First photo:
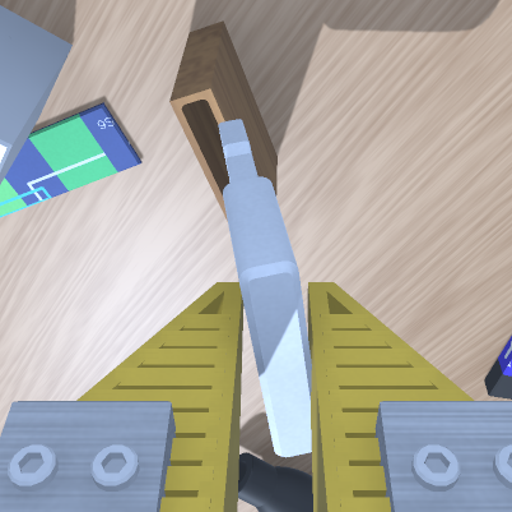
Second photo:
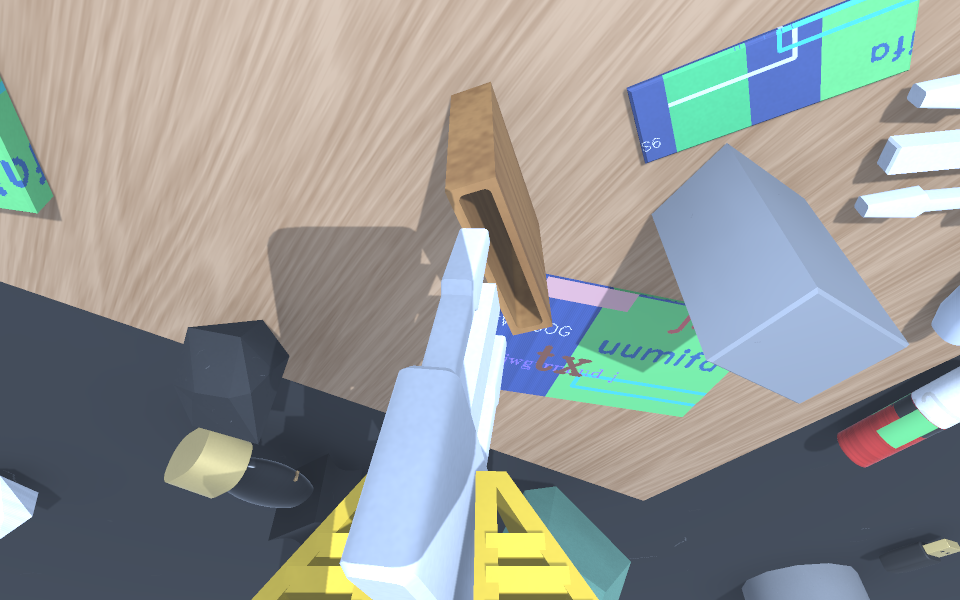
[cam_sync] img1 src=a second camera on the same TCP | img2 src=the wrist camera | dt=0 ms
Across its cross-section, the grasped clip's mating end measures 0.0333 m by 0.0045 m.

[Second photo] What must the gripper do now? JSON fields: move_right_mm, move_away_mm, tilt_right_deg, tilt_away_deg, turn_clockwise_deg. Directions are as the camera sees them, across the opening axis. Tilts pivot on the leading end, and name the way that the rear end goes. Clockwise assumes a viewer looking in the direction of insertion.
{"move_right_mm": 3.7, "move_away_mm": -0.3, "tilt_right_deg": 10, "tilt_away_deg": -3, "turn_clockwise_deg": -12}
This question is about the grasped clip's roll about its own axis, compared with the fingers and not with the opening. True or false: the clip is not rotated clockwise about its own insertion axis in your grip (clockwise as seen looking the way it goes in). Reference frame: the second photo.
True
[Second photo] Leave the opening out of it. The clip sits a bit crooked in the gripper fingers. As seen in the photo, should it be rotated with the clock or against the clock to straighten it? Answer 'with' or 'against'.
with
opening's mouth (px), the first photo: (226, 174)
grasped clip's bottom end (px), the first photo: (242, 190)
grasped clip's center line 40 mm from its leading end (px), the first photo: (275, 328)
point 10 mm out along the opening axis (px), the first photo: (222, 203)
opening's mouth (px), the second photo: (505, 267)
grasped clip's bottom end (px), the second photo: (485, 294)
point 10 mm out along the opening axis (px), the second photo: (507, 308)
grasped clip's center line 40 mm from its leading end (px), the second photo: (435, 533)
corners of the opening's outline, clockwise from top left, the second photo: (457, 197), (489, 187), (543, 323), (517, 329)
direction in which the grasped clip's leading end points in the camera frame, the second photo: [0.16, -0.76, 0.63]
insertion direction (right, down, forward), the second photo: [-0.01, -0.73, 0.69]
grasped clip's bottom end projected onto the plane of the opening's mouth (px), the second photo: (485, 269)
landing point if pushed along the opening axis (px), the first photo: (244, 172)
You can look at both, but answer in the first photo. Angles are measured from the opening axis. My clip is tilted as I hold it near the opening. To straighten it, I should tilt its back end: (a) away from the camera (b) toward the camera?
a
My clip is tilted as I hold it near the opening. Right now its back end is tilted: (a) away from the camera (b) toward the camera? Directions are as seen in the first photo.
b
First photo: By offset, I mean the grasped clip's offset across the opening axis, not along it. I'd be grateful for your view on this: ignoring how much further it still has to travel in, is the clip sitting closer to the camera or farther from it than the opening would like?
closer
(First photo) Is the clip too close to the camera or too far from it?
Too close
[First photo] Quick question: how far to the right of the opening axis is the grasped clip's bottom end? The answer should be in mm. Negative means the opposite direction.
3.6
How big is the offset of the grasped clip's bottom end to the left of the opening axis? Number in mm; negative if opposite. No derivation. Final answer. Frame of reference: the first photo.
-3.6
